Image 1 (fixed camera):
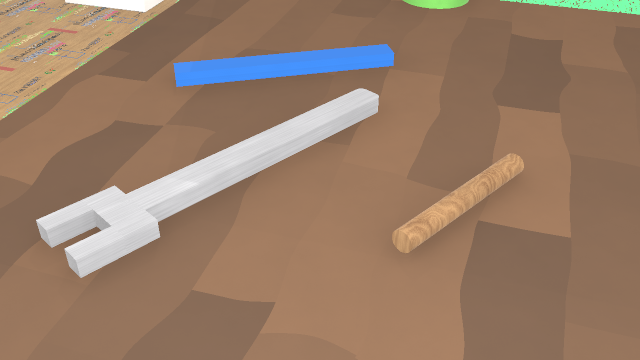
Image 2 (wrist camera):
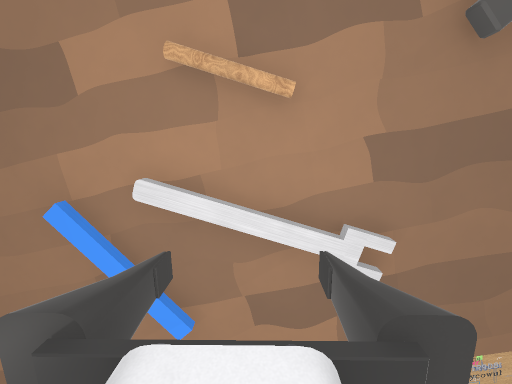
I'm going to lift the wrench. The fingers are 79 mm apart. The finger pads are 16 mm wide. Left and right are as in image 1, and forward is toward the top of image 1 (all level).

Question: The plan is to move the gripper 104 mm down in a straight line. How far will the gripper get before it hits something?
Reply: All the way
